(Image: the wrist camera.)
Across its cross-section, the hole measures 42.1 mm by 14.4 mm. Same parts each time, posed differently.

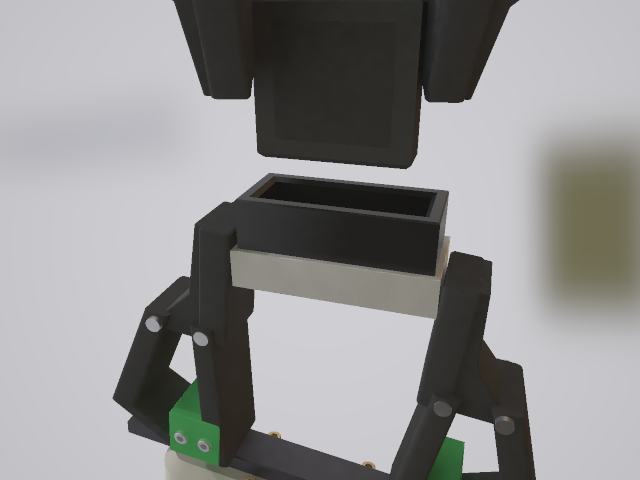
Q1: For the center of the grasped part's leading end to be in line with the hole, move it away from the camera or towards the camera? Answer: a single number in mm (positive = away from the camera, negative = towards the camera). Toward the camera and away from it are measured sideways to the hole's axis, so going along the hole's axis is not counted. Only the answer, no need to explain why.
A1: -0.4

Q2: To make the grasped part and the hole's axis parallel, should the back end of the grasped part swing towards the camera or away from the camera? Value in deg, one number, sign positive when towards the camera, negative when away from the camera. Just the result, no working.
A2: 0

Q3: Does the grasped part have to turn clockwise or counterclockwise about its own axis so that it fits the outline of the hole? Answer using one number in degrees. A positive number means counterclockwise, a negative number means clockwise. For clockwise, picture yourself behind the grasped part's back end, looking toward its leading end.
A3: 0

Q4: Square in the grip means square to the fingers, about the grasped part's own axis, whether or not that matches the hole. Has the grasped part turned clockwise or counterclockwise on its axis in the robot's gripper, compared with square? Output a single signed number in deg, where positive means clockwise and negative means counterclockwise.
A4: 17

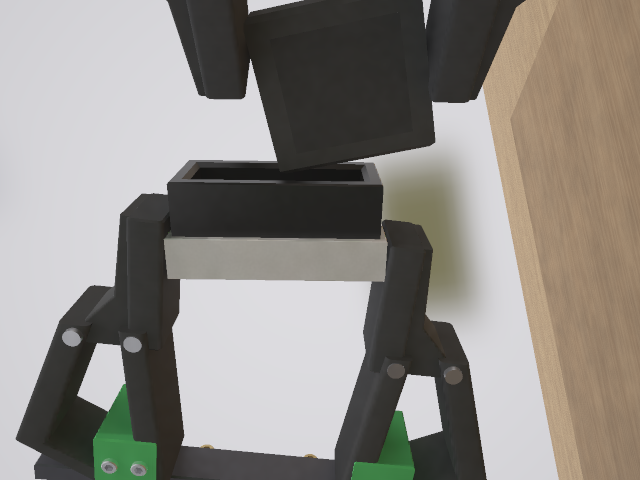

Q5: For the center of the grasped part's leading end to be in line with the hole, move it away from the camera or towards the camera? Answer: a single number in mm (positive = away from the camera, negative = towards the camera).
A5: -0.8

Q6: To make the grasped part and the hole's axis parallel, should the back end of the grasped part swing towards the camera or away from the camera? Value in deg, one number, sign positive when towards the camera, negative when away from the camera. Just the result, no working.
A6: -10

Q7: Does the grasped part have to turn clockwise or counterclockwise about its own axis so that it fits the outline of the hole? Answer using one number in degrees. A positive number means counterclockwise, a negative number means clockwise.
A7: 0

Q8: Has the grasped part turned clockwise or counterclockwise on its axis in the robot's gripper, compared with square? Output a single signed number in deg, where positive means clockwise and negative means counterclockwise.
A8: -1

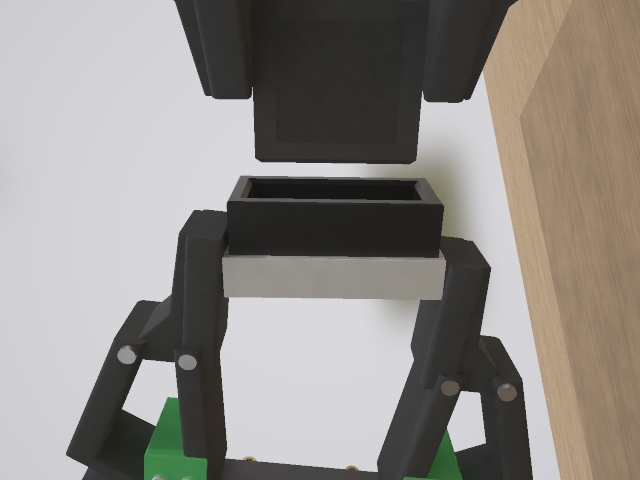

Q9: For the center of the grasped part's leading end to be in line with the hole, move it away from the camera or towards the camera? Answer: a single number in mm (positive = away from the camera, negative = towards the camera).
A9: 0.0

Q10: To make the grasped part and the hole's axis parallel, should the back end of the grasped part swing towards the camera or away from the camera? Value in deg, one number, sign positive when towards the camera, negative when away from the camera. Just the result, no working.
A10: 0

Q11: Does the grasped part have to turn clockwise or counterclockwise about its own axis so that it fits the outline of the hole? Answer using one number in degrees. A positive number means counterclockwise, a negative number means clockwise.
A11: 0

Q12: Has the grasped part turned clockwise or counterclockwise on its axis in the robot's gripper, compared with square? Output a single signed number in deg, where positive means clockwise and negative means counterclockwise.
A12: 0

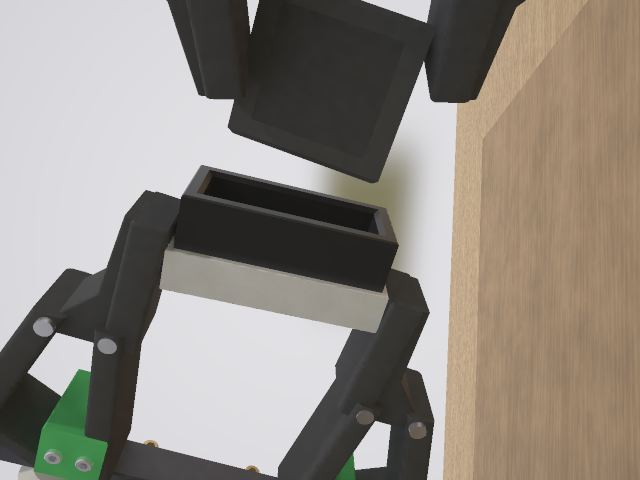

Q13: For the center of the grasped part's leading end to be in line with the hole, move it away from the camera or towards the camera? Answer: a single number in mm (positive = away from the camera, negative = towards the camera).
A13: -4.9

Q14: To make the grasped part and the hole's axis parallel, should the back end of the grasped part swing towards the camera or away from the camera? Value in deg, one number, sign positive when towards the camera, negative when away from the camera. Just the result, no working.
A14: 2

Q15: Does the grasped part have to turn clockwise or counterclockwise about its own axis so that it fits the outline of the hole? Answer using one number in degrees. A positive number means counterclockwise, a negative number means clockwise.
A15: 12

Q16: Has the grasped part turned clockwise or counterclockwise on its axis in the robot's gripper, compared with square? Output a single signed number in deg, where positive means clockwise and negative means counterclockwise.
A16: 11

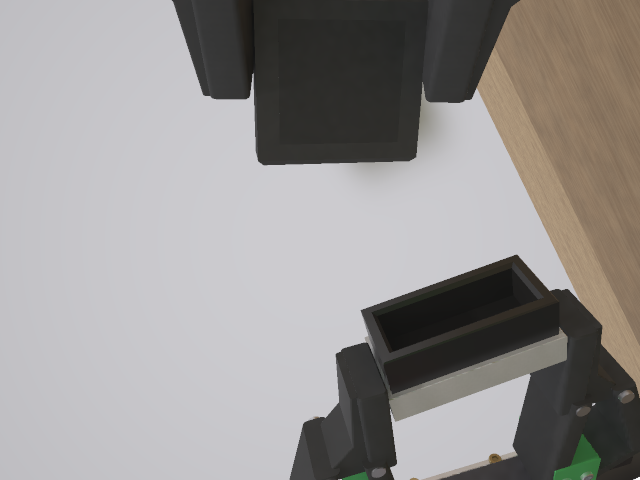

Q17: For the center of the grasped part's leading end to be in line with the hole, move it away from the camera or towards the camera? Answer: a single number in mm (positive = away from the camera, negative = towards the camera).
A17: -6.6

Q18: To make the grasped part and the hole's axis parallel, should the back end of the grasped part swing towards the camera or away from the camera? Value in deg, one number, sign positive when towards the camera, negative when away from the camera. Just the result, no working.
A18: 15

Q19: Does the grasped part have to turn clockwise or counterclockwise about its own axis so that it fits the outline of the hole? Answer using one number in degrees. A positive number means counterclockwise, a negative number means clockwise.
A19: 1

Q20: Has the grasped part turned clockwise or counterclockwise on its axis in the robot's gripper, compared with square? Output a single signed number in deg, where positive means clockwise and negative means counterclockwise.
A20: -9

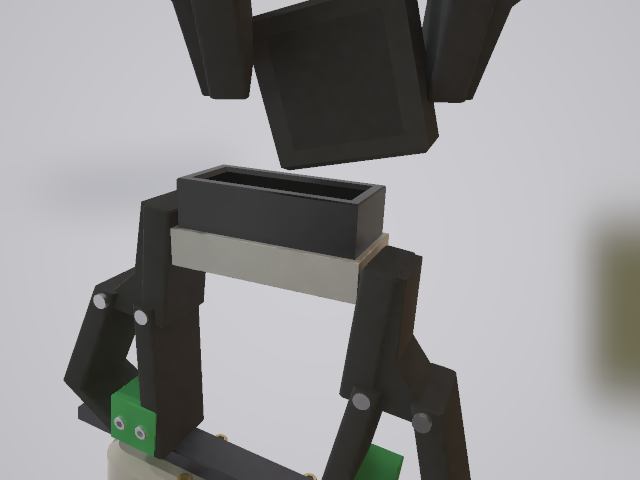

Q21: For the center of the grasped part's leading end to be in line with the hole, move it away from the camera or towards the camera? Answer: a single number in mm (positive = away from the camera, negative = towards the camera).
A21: 8.0

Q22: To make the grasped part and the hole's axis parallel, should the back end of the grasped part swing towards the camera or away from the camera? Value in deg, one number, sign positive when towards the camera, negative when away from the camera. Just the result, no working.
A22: -2

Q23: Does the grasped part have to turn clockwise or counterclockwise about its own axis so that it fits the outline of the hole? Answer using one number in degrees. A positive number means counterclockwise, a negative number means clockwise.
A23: 1

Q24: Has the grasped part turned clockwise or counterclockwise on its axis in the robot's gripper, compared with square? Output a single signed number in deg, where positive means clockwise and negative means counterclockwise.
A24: 24

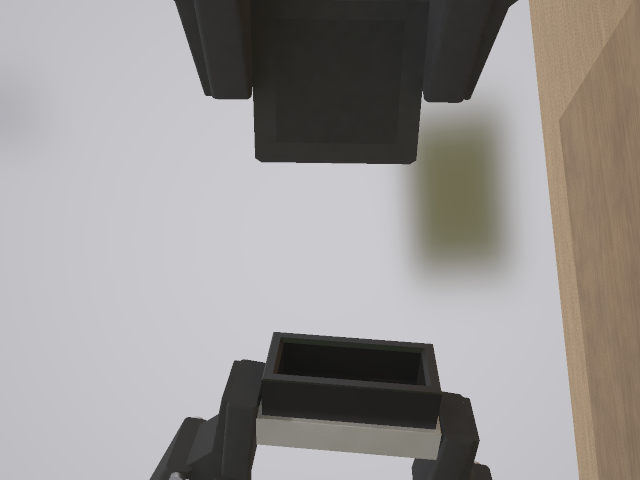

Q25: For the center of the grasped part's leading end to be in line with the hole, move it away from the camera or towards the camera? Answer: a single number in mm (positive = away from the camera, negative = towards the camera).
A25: -0.2

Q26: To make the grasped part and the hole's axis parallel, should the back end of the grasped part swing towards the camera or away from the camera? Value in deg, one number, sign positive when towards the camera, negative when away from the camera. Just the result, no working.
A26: 5

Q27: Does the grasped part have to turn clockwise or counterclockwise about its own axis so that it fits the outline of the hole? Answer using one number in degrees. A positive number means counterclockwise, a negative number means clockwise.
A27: -4

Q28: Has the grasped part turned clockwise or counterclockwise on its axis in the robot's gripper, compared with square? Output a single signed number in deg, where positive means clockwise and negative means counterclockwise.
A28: 0

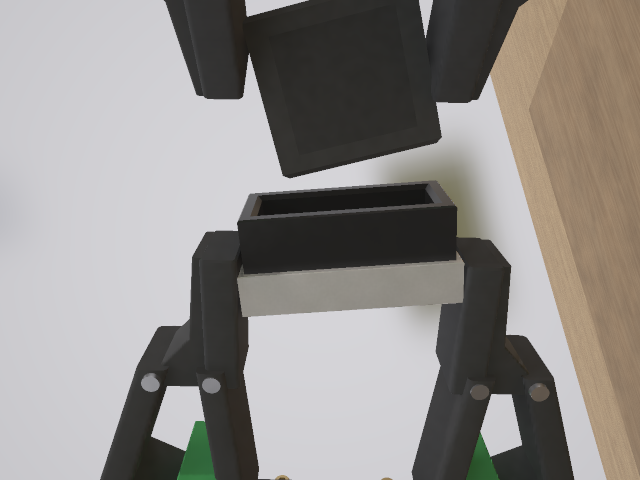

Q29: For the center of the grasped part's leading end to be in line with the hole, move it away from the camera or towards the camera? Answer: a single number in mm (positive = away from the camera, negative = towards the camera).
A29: -1.4

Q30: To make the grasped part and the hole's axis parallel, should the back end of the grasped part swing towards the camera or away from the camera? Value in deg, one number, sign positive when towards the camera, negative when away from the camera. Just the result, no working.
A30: 1

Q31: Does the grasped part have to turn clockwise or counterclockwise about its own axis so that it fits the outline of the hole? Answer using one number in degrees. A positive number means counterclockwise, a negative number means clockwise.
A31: 0

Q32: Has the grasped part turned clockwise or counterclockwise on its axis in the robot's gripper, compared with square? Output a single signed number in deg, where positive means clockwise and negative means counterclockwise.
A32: 0
